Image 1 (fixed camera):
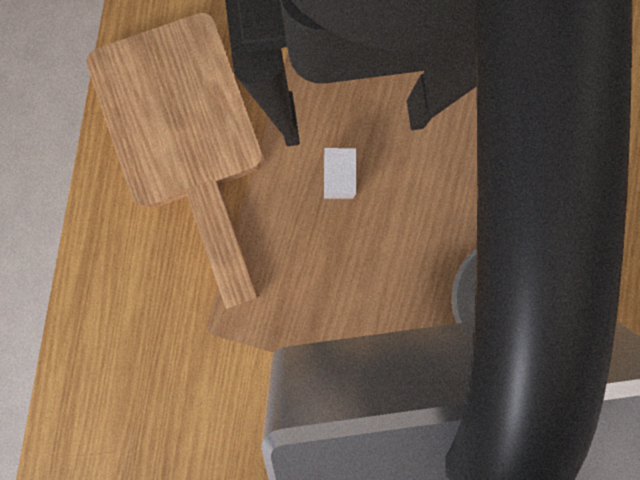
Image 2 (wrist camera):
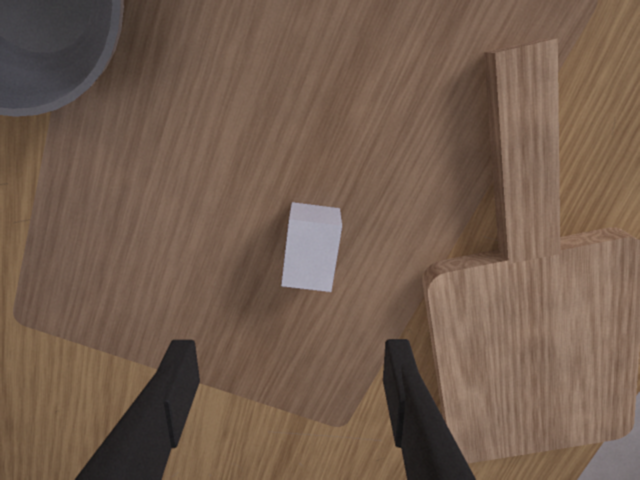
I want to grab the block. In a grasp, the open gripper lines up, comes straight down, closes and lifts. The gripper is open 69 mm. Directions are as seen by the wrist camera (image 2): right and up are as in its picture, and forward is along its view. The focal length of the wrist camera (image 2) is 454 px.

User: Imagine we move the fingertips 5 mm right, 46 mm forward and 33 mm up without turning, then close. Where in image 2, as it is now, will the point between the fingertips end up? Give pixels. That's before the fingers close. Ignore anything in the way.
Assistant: [308, 266]

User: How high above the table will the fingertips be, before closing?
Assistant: 30 mm

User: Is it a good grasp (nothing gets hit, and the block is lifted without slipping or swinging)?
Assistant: No

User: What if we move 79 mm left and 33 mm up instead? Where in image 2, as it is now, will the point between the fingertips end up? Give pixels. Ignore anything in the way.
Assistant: [78, 271]

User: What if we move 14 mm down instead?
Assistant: [290, 397]

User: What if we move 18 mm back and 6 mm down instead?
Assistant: [287, 392]

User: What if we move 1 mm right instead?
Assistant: [292, 361]

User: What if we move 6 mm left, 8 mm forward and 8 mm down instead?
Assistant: [276, 376]

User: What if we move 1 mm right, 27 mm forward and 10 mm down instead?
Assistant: [297, 366]
